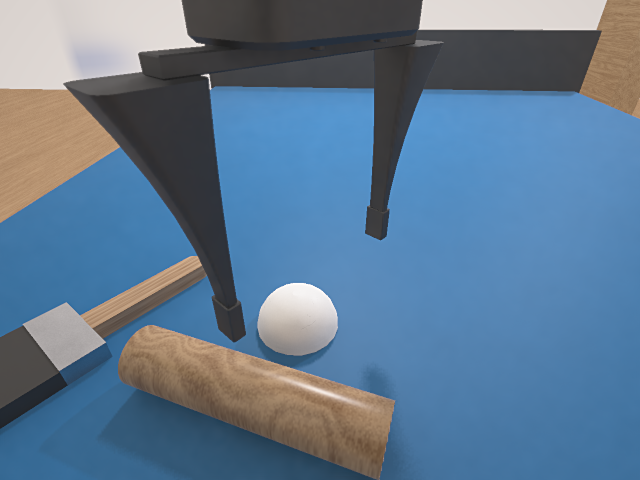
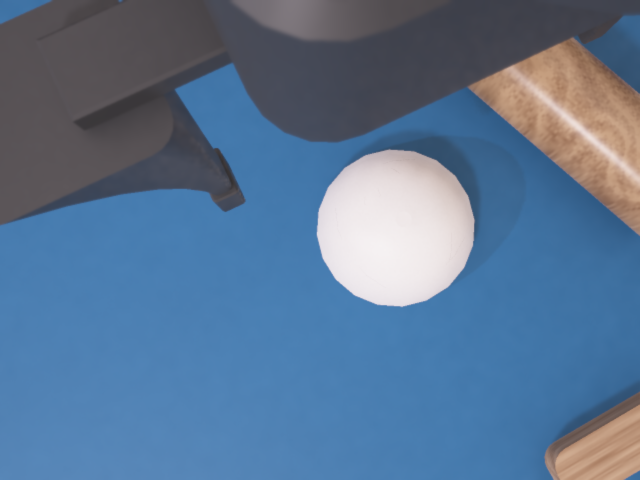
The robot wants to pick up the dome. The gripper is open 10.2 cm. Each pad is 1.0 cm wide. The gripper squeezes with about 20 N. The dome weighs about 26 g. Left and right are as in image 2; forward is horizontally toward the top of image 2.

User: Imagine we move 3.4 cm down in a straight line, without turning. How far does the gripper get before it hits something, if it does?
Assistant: About 3.0 cm
